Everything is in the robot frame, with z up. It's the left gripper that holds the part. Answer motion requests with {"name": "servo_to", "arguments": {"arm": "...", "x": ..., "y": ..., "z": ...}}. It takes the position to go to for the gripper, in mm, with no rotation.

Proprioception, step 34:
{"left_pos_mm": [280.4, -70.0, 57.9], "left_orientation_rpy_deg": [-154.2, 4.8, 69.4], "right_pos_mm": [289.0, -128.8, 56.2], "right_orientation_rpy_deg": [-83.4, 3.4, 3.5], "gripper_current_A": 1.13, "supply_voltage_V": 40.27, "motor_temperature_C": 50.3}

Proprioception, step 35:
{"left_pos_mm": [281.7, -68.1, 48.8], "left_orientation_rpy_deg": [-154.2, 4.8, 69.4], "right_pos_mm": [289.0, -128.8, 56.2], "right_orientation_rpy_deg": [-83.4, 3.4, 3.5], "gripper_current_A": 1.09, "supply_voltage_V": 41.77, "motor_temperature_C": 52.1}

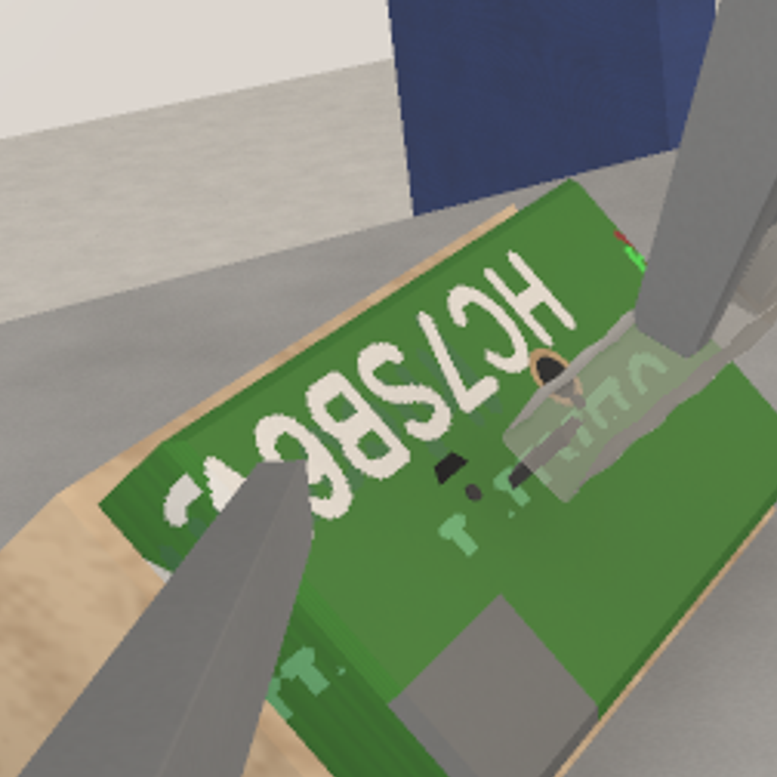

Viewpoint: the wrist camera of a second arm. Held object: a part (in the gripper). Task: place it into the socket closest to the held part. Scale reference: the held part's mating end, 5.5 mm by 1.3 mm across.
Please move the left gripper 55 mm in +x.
{"name": "servo_to", "arguments": {"arm": "left", "x": 336.7, "y": -68.1, "z": 48.8}}
